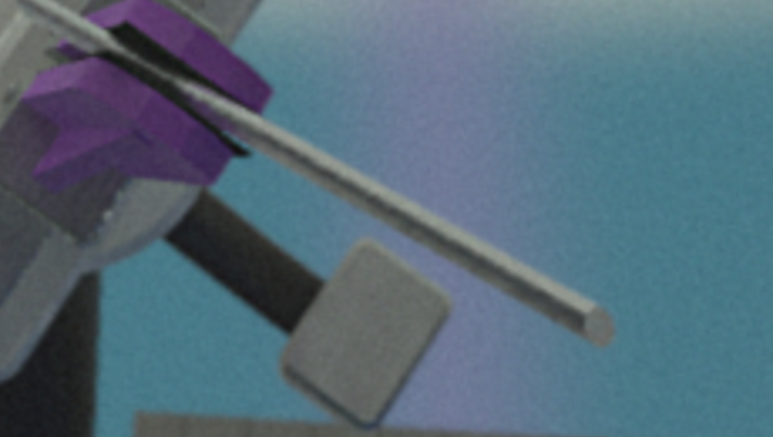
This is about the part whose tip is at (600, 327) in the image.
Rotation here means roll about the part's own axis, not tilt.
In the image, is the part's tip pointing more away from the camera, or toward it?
toward
